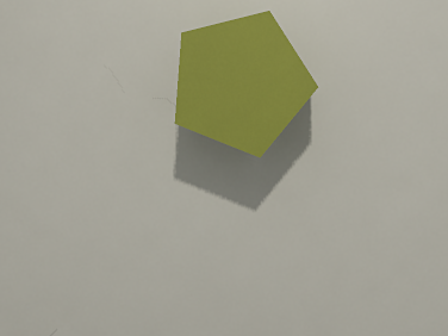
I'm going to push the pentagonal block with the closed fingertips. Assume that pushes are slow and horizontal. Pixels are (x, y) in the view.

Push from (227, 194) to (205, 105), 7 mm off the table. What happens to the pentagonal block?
It slides, and turns clockwise by about 20° (seen from above).
